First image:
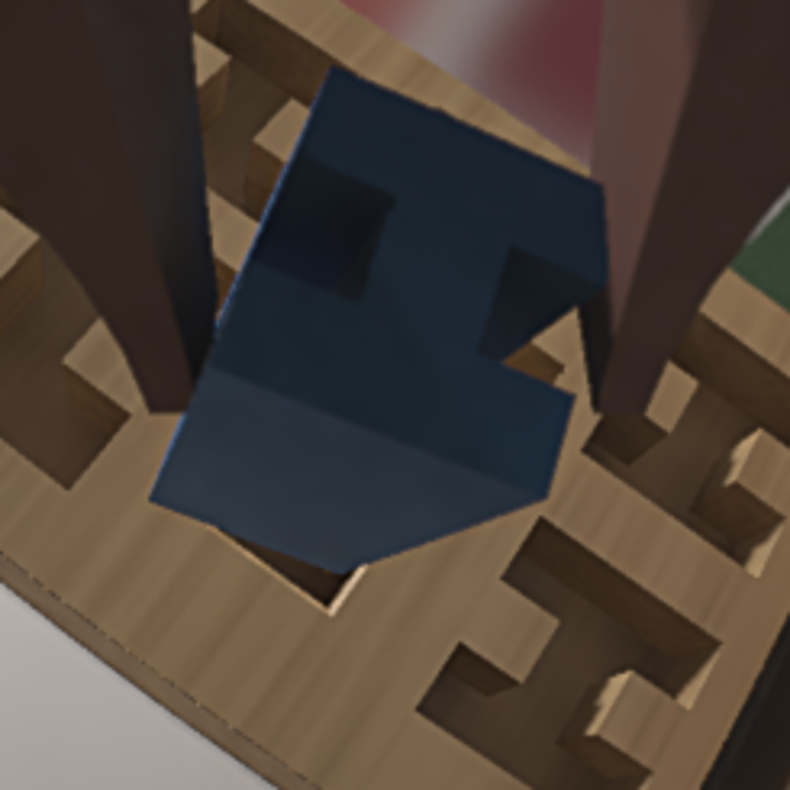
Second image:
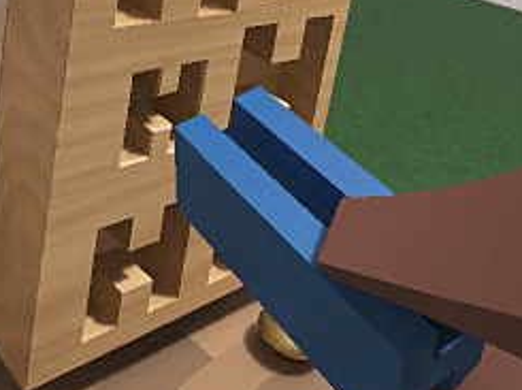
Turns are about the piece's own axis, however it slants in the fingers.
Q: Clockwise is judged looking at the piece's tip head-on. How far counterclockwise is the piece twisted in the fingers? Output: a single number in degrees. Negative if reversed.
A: 18
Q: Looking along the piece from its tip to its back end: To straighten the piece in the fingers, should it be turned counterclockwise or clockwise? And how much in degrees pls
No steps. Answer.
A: 18 degrees clockwise
